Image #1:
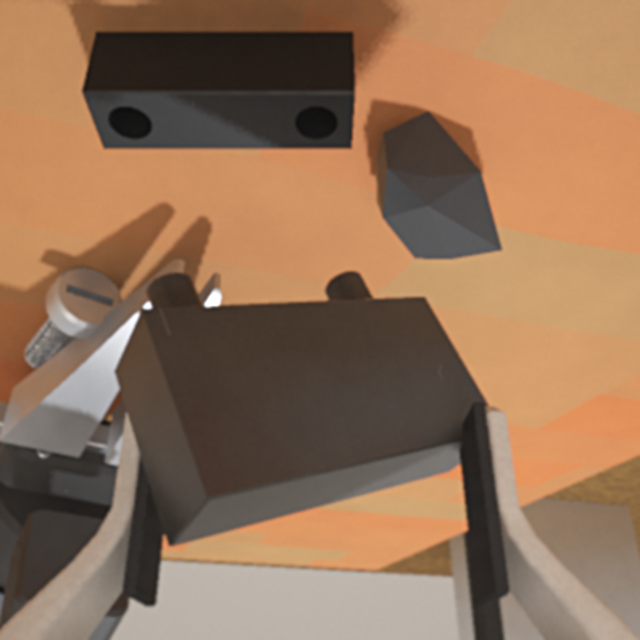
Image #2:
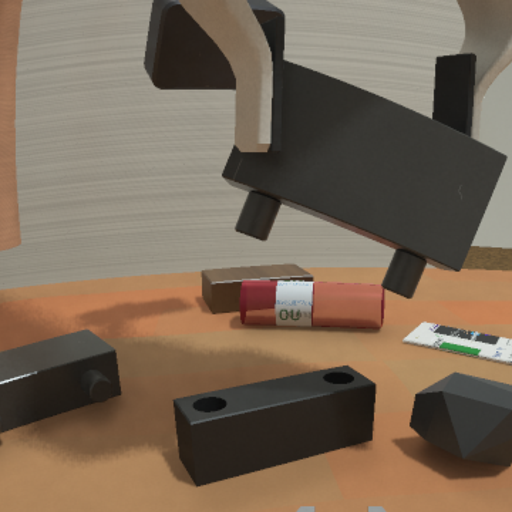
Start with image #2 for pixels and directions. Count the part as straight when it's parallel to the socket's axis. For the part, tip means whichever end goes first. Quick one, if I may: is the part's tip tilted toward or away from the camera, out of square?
Toward
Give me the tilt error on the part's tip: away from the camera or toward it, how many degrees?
Toward the camera, 11°
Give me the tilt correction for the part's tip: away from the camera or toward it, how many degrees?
Away from the camera, 11°
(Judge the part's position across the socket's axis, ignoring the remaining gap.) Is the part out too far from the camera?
No
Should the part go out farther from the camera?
Yes
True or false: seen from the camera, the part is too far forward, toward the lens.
True
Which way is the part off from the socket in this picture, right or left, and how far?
Right, 11.8 mm
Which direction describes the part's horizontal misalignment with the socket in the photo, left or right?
Right
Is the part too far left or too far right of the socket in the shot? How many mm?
Right, 11.8 mm
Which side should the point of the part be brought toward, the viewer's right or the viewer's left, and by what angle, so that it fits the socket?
The viewer's right, 20°
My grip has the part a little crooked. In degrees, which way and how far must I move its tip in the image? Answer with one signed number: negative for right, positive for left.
-20°
